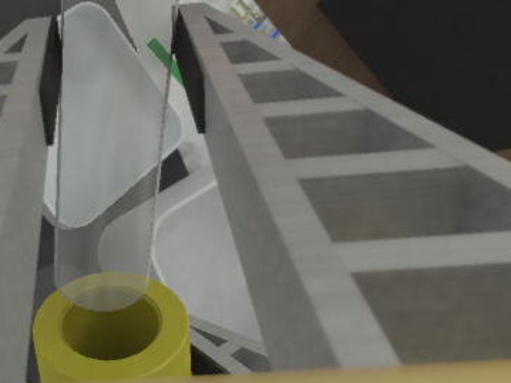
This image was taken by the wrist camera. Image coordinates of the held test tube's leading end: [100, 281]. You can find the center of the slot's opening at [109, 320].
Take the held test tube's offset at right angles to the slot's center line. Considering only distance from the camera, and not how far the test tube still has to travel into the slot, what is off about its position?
It is too far from the camera
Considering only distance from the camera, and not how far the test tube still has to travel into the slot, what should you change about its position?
Move it closer to the camera
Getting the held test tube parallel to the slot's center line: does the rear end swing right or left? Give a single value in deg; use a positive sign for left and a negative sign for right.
8.0
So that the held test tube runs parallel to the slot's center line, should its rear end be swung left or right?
left
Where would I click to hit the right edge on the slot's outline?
[158, 315]
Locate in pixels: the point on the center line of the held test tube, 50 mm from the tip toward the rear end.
[117, 27]
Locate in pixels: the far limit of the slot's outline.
[106, 288]
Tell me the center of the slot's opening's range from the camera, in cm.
13.3 cm
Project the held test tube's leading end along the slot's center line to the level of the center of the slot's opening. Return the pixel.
[103, 308]
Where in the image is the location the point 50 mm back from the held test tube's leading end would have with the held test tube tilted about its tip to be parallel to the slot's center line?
[72, 28]
